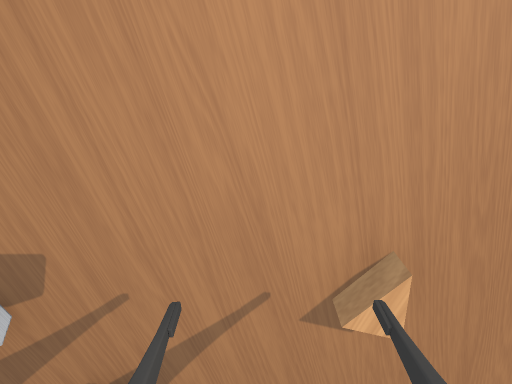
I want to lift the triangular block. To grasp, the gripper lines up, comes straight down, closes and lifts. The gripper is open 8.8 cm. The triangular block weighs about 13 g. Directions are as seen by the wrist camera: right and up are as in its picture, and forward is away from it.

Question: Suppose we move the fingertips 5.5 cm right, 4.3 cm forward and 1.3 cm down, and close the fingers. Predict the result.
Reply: It's held firmly, and lifts cleanly.

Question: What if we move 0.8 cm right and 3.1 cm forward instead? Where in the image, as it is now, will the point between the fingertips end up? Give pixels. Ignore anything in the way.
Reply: (287, 282)

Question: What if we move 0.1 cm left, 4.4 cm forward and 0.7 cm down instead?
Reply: (270, 286)
